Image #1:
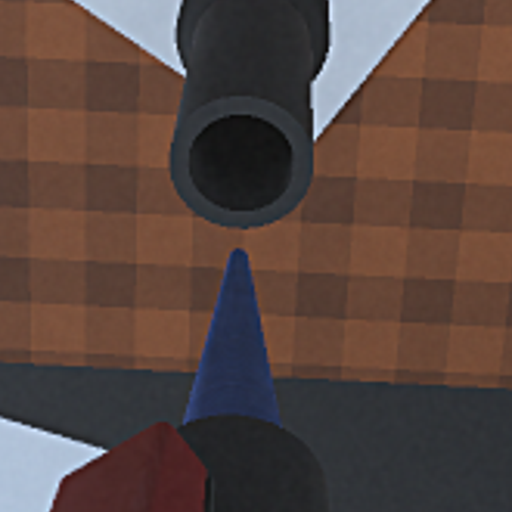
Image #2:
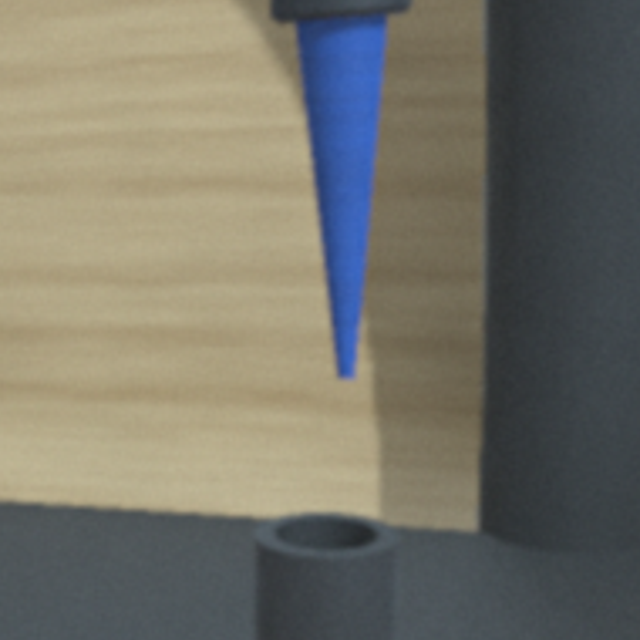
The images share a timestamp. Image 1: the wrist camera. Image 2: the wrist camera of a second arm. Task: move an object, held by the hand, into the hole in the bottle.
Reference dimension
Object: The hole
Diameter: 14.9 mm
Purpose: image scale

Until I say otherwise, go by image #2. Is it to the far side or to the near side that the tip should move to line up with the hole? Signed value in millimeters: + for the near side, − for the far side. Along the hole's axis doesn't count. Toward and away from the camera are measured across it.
1.0
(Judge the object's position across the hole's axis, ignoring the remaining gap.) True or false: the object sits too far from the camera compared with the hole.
True
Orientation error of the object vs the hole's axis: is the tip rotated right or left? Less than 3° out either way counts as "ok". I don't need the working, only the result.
ok
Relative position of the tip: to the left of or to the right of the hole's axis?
right
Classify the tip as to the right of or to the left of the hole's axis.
right
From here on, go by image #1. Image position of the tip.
[238, 257]
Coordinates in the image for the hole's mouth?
[241, 163]
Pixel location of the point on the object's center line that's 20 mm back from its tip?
[235, 338]
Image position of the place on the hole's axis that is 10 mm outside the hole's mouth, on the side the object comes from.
[238, 194]
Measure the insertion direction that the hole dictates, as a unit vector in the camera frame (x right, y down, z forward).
[0.02, -0.36, 0.93]
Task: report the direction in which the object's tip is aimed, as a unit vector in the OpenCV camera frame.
[0.00, -0.33, 0.94]
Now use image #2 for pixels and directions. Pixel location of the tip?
[346, 377]
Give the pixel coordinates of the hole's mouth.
[325, 533]
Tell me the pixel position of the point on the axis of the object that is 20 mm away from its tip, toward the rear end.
[343, 235]
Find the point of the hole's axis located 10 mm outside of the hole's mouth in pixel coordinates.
[326, 466]
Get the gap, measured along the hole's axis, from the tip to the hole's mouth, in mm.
22.7
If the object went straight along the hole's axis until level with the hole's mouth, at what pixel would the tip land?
[344, 531]
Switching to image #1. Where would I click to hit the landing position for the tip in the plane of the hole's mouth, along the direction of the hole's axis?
[244, 181]
